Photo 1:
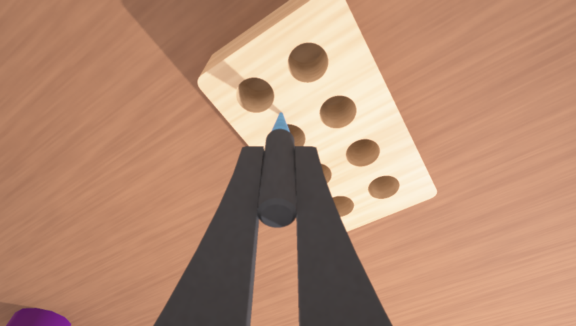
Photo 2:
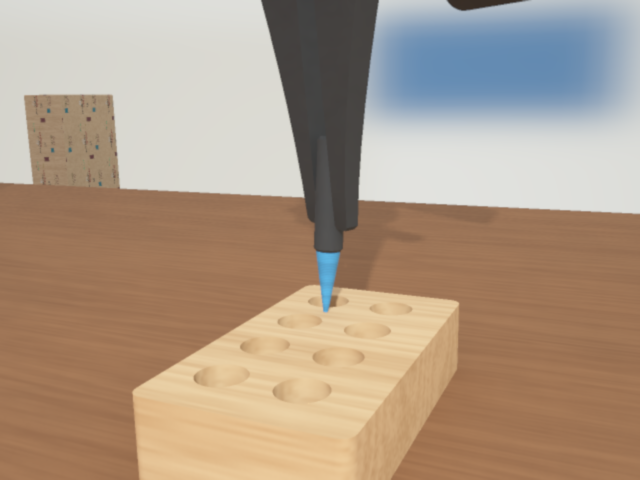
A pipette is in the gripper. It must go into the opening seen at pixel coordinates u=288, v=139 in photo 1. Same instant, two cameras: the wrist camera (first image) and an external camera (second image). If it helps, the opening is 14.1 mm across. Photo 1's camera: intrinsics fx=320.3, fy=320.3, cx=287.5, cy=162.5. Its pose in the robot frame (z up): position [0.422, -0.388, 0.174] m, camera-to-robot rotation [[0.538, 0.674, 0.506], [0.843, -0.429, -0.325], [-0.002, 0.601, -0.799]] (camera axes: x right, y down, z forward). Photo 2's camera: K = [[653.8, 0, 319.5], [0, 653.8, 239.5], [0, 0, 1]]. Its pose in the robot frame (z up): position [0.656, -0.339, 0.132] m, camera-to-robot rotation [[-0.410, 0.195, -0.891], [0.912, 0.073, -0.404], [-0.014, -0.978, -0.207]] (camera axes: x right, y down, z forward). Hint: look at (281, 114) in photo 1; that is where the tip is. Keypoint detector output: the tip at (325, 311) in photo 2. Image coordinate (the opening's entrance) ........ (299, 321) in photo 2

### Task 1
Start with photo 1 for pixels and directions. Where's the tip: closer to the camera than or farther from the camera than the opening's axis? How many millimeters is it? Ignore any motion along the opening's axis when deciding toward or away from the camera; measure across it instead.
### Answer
closer, 11.4 mm
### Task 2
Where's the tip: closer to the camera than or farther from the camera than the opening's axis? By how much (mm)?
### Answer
closer, 11.4 mm
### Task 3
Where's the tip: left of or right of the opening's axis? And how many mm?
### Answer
left, 2.9 mm
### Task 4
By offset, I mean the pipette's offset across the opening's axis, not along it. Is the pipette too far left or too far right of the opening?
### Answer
left
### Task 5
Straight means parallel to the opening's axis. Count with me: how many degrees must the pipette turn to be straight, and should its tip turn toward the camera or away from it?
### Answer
3 degrees, toward the camera.
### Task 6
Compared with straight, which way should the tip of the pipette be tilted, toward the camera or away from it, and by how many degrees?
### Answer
Toward the camera, 3°
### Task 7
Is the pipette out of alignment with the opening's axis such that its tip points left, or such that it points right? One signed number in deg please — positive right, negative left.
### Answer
0
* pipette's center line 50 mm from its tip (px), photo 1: (277, 198)
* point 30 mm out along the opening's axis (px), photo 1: (287, 188)
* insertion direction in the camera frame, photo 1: [0.00, -0.60, 0.80]
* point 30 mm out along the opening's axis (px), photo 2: (297, 226)
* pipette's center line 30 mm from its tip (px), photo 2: (329, 220)
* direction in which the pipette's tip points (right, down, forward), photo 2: [-0.04, 0.98, 0.18]
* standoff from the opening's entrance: 0.2 mm
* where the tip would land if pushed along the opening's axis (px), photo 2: (325, 312)
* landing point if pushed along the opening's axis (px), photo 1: (281, 113)
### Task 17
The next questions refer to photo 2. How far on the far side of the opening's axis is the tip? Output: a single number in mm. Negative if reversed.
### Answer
8.4
